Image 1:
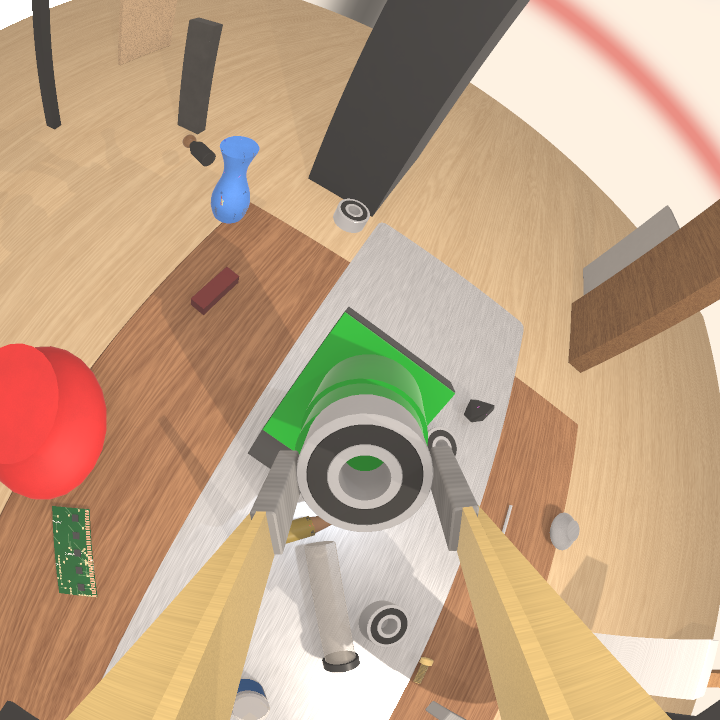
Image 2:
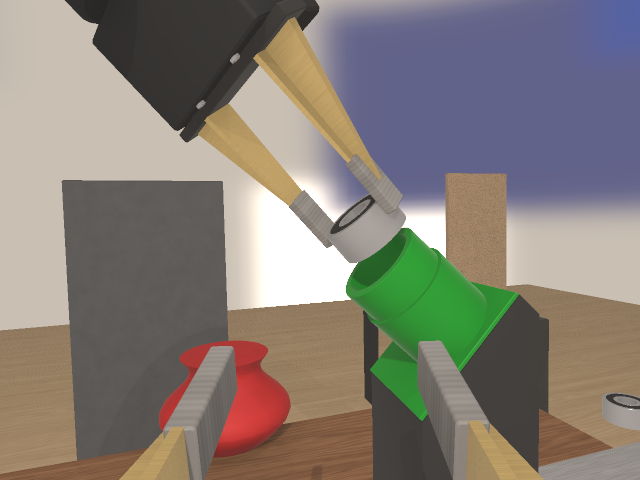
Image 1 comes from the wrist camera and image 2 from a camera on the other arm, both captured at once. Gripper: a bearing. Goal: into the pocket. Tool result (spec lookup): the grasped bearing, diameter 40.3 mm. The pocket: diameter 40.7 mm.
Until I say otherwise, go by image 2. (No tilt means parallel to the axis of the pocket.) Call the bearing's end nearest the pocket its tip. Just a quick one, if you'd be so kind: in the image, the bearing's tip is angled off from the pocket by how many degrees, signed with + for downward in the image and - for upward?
+6°
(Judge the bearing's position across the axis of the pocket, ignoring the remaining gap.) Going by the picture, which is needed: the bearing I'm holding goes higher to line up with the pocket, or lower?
lower
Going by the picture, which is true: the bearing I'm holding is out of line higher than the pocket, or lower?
higher
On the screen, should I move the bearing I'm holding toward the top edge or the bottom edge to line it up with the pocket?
bottom
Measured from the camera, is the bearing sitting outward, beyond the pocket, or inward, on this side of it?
Outward
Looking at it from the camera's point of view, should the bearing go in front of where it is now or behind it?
front
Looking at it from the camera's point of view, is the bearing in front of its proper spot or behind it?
behind
